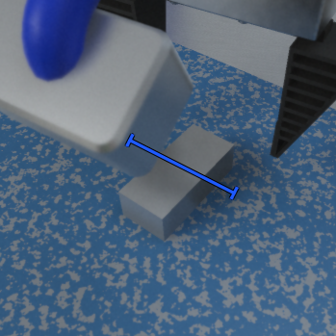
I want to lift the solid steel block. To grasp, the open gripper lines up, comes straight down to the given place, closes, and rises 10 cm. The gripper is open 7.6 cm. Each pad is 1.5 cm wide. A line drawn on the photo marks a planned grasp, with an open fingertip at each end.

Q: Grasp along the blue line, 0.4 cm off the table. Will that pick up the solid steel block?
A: Yes.
